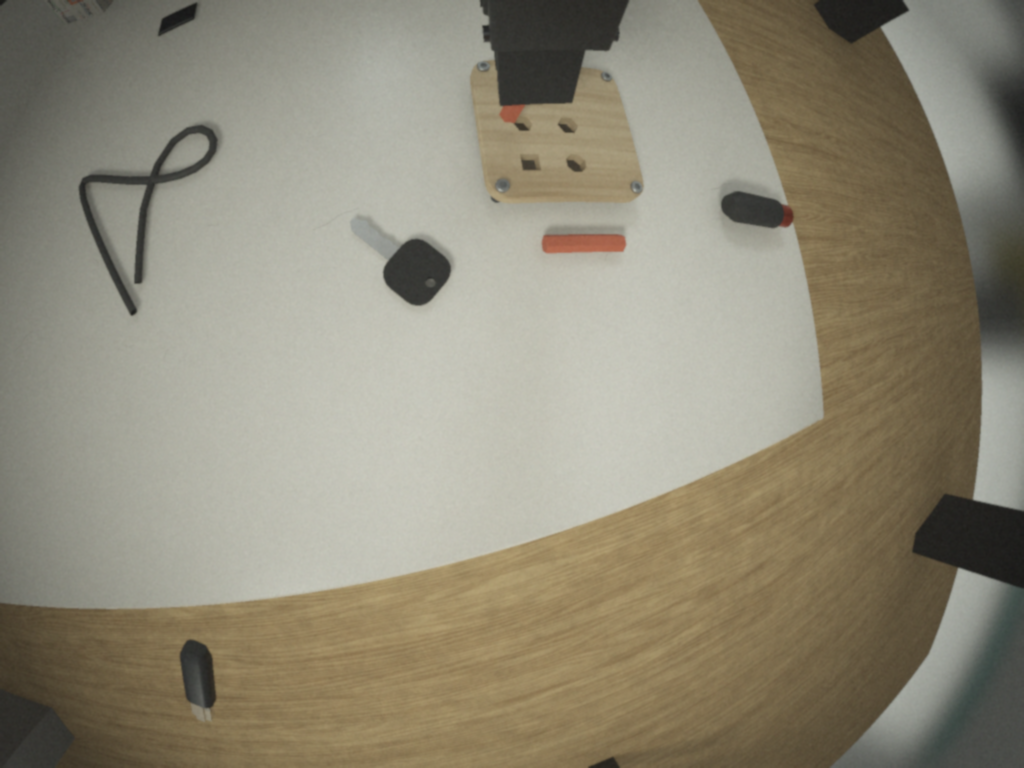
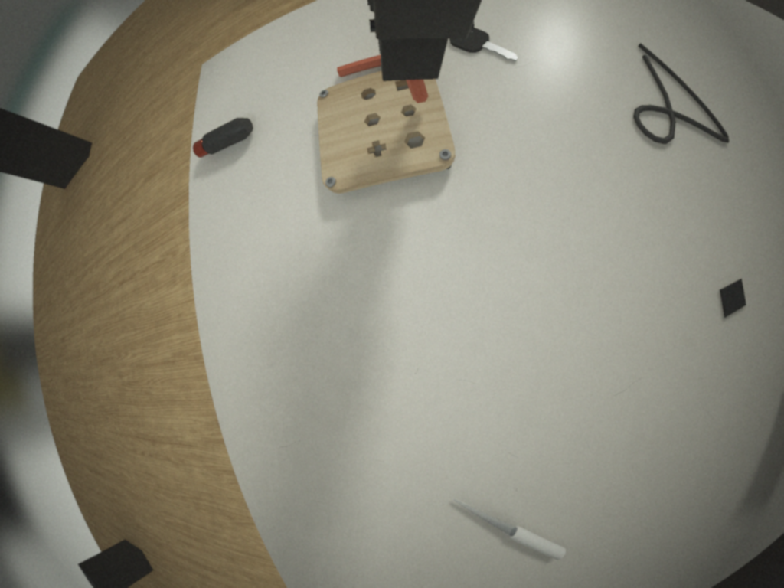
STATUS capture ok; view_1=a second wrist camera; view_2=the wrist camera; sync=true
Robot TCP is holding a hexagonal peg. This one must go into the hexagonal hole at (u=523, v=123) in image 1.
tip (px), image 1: (508, 115)
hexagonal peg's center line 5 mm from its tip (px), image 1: (512, 109)
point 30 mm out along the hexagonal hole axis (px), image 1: (544, 81)
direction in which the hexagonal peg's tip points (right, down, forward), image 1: [-0.27, -0.09, 0.96]
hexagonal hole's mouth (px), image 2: (408, 110)
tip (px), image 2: (420, 98)
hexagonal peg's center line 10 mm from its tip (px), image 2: (416, 85)
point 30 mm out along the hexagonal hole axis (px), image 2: (395, 75)
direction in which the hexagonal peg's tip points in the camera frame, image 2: [0.27, 0.09, 0.96]
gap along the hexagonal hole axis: 7.3 mm
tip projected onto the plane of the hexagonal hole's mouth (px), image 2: (422, 105)
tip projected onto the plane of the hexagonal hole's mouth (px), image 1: (504, 125)
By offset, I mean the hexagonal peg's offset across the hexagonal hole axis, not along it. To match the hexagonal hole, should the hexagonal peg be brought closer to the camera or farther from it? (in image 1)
Farther
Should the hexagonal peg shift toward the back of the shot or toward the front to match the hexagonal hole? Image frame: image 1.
Toward the back
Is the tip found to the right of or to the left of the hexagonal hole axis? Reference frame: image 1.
left
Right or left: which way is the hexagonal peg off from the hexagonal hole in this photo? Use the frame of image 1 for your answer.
It's off to the left.
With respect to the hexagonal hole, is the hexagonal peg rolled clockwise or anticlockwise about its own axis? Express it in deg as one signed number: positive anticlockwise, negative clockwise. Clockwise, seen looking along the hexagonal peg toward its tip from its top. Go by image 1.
-4
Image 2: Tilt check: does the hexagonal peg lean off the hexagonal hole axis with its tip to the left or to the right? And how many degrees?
1 degree right
